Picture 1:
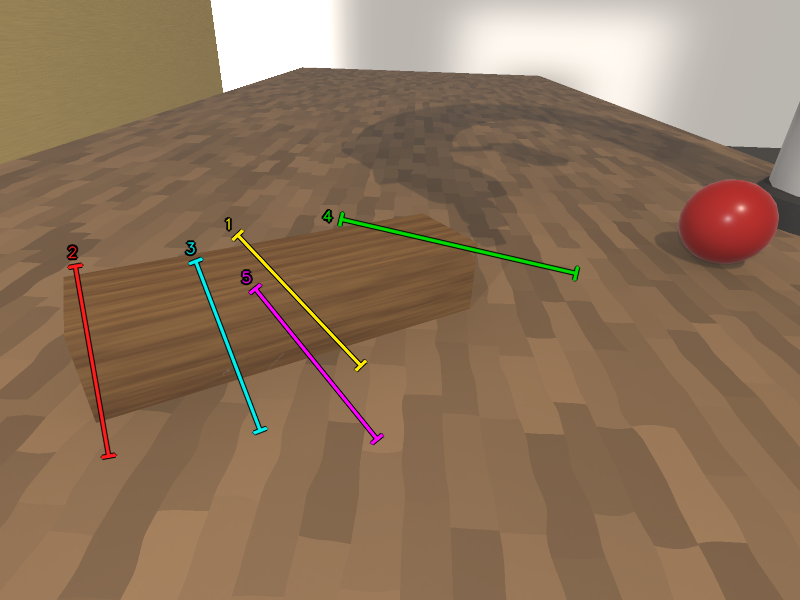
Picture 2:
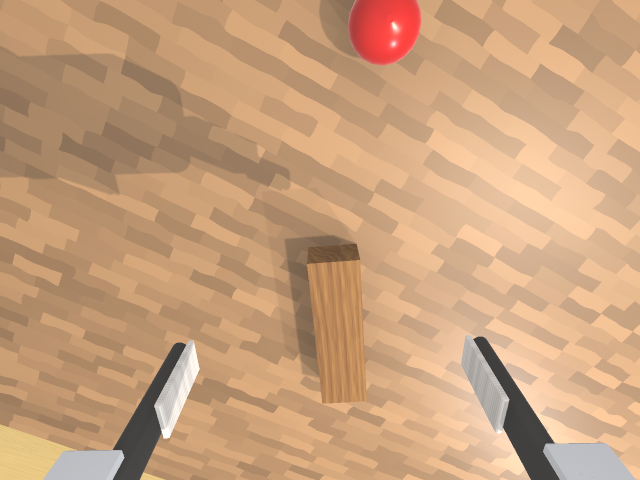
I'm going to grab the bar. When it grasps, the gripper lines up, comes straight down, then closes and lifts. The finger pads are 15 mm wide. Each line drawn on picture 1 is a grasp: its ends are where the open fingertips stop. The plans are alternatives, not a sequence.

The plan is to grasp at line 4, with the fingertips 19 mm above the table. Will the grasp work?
No.

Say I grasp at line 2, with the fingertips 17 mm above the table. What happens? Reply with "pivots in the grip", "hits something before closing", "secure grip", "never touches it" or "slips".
secure grip
